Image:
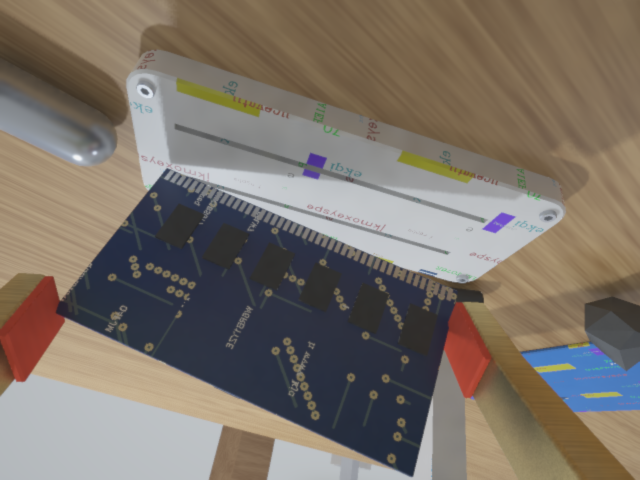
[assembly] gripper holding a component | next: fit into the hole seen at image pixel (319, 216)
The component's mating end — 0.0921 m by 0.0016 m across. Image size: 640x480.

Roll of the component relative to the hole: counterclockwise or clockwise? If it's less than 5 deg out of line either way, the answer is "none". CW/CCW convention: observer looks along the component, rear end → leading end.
counterclockwise
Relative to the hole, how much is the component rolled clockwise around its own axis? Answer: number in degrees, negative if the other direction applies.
-6
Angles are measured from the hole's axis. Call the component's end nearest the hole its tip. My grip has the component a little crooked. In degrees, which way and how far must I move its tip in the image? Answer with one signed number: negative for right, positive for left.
13°
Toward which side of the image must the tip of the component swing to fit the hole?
Left
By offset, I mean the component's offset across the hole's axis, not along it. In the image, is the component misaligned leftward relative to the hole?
Yes
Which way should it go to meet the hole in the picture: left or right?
Right
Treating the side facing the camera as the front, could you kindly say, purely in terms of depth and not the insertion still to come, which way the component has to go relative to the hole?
Toward the back
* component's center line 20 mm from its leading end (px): (279, 286)
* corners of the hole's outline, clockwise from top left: (182, 174), (446, 250), (442, 253), (182, 178)
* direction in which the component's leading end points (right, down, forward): [0.37, -0.78, 0.50]
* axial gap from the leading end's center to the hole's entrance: 11.6 mm
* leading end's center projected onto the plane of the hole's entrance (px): (315, 197)
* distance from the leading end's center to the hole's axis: 9.4 mm
